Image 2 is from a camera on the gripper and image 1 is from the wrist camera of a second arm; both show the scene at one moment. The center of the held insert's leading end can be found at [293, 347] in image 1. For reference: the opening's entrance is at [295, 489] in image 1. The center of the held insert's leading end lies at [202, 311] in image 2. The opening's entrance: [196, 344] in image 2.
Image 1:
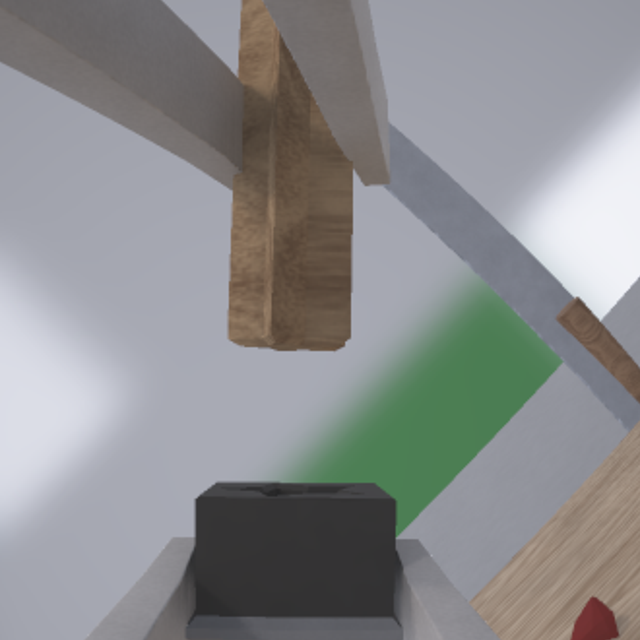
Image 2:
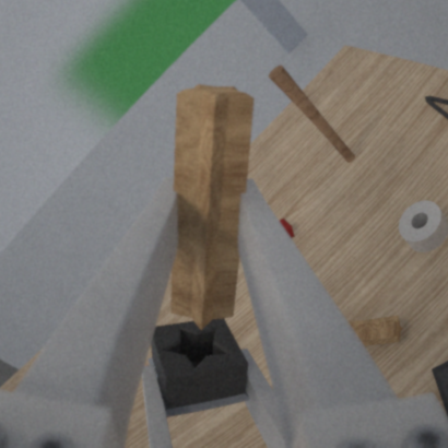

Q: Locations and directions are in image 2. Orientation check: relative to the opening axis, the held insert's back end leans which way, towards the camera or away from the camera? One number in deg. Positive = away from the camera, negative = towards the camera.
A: -0.4
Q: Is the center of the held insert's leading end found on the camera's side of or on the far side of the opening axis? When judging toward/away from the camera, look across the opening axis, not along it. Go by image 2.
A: camera's side
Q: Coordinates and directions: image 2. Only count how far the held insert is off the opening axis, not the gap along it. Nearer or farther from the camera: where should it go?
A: farther
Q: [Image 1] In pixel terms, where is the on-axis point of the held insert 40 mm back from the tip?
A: [299, 117]
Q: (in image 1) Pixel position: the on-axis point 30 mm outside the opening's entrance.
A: [296, 316]
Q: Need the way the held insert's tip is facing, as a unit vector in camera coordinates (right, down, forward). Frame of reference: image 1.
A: [-0.03, 1.00, 0.05]
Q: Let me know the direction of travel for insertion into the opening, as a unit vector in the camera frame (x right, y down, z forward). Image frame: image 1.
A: [-0.01, 1.00, 0.03]
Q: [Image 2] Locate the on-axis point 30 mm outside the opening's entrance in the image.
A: [197, 283]
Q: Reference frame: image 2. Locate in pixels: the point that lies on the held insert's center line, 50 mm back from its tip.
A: [210, 176]
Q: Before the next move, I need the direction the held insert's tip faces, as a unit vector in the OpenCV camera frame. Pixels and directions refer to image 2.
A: [-0.06, 0.97, 0.24]
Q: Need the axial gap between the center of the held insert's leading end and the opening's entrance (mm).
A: 23.7 mm
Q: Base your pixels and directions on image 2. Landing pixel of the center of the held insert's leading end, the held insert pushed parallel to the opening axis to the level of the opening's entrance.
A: [201, 358]
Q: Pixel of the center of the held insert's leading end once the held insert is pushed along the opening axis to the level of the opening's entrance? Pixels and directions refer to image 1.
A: [292, 493]
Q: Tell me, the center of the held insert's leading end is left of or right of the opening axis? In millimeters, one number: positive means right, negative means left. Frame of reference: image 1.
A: -0.5
